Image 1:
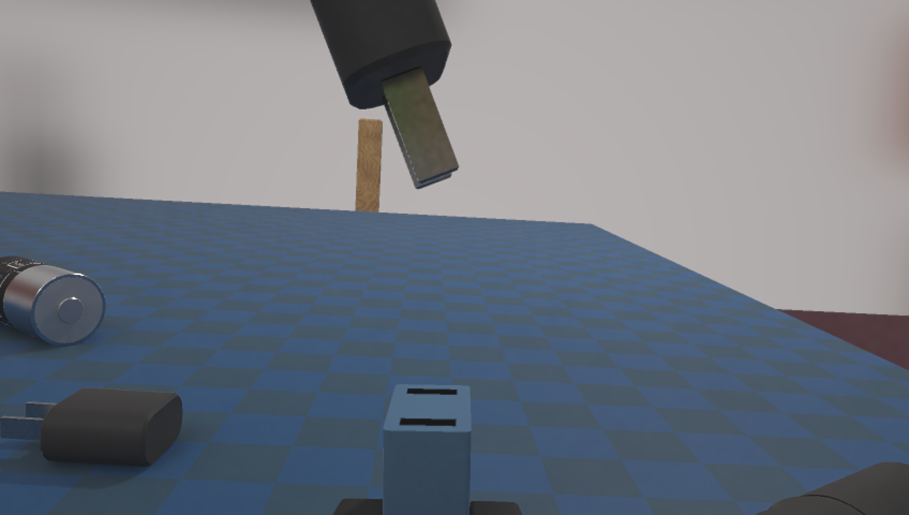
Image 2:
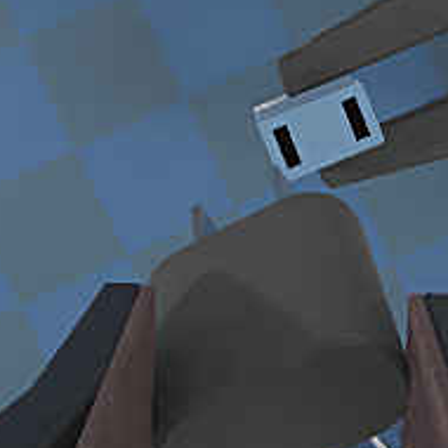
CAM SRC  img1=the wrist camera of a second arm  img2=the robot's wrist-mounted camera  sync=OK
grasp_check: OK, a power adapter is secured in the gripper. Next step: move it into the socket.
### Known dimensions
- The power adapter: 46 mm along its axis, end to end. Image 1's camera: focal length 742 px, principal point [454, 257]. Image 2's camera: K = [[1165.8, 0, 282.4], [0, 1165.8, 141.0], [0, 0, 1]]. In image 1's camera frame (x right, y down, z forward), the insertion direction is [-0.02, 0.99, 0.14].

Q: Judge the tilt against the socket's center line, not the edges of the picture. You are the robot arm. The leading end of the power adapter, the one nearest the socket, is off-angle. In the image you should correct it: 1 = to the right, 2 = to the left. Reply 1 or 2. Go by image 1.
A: 2
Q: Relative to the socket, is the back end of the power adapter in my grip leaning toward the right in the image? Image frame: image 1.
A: No
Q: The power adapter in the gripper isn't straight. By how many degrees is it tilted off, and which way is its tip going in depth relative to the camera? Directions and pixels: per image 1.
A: 5°, tip toward the camera
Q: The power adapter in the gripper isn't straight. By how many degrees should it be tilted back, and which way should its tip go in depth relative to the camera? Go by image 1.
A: 5°, tip away from the camera
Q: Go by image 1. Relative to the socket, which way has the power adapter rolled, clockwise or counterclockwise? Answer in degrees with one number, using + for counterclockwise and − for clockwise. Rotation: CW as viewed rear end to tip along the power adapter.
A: 7
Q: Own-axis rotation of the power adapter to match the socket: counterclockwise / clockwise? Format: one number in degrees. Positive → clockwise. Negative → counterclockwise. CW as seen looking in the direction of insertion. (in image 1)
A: 7
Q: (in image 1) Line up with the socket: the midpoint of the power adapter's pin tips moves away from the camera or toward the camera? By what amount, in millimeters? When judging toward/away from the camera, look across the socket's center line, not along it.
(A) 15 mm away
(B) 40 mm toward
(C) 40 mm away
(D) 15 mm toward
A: D
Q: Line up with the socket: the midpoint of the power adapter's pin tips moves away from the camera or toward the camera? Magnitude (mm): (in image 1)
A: 15 mm toward
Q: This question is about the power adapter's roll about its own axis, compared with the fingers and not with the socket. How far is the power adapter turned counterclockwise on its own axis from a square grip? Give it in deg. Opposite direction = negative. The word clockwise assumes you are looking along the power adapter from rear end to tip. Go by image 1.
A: 28
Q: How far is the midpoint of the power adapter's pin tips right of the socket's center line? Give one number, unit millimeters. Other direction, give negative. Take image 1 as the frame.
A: 1
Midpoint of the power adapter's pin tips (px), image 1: [436, 180]
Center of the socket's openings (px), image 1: [430, 405]
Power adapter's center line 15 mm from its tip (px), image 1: [401, 88]
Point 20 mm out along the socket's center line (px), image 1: [432, 263]
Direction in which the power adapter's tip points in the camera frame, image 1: [0.35, 0.93, 0.05]
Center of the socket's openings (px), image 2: [321, 132]
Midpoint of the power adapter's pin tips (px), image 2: [244, 200]
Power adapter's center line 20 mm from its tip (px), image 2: [259, 283]
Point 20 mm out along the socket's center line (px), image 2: [333, 150]
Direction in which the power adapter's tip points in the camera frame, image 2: [-0.13, -0.50, 0.86]
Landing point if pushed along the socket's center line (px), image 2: [240, 166]
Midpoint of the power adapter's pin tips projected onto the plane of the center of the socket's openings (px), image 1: [434, 374]
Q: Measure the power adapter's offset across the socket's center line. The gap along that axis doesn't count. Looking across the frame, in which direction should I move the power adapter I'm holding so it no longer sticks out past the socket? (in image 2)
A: To the right.
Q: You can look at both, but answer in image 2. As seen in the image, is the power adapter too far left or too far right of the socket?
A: Too far left
